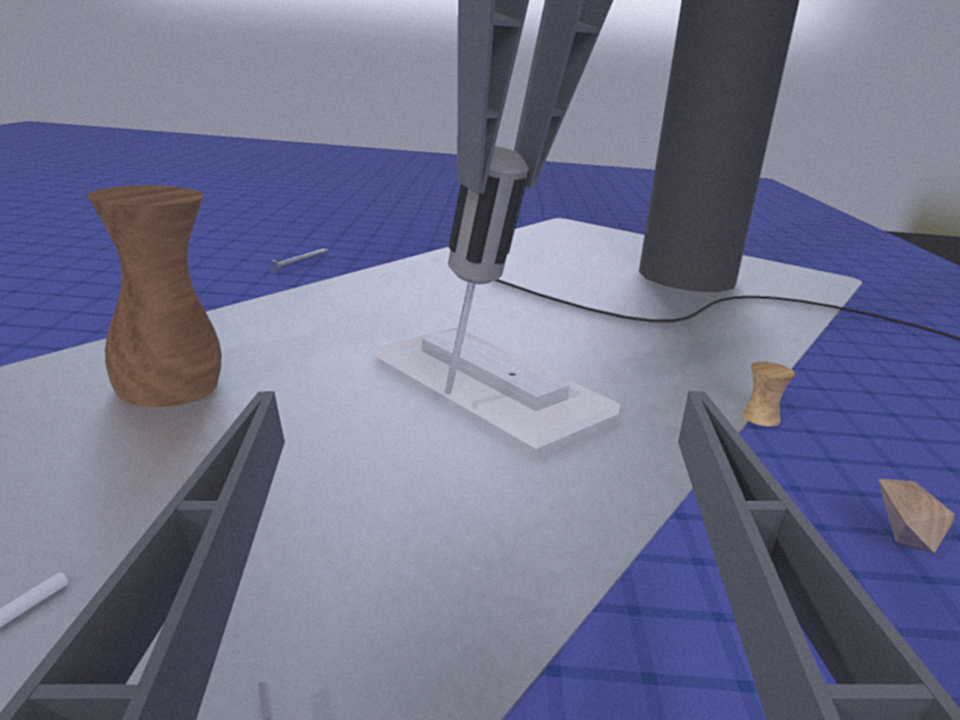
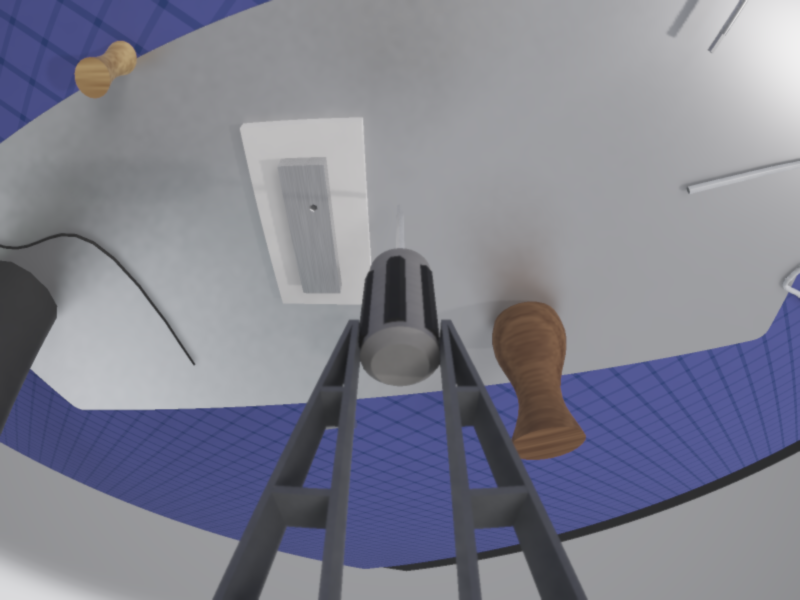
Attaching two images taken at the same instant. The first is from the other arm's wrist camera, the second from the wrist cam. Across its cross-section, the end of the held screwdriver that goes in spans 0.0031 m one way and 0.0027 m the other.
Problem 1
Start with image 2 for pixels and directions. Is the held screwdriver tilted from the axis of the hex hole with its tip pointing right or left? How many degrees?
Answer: 1.3° right

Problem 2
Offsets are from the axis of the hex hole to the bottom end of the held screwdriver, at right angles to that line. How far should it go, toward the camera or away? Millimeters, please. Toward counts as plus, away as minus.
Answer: -9.7 mm

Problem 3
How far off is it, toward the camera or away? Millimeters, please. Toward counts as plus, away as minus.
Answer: +9.7 mm

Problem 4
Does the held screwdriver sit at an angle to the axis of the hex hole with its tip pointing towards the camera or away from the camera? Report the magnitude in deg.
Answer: 12.6° away

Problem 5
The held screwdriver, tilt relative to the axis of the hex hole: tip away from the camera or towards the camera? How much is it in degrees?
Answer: 12.6° away

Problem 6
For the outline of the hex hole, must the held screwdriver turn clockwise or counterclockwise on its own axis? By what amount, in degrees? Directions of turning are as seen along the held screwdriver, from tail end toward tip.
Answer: Unclear from this view: somewhere between 16.0° clockwise and 27.0° counterclockwise. I'd look again from closer, or from another side.
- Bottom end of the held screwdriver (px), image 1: (447, 392)
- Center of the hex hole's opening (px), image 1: (512, 374)
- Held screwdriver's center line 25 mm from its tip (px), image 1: (458, 342)
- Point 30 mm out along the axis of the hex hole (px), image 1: (518, 311)
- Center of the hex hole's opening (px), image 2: (313, 207)
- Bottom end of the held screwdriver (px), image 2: (400, 206)
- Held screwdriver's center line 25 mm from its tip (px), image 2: (400, 231)
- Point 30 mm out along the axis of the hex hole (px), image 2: (301, 250)
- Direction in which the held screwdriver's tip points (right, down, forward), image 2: [0.00, -0.57, 0.82]
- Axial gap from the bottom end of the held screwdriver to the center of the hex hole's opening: 2.2 mm
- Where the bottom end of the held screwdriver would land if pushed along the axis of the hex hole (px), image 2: (400, 204)
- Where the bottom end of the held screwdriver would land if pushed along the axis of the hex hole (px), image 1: (447, 397)

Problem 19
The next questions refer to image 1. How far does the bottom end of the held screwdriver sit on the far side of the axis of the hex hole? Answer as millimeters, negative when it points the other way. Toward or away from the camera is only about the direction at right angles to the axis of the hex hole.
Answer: -28.9
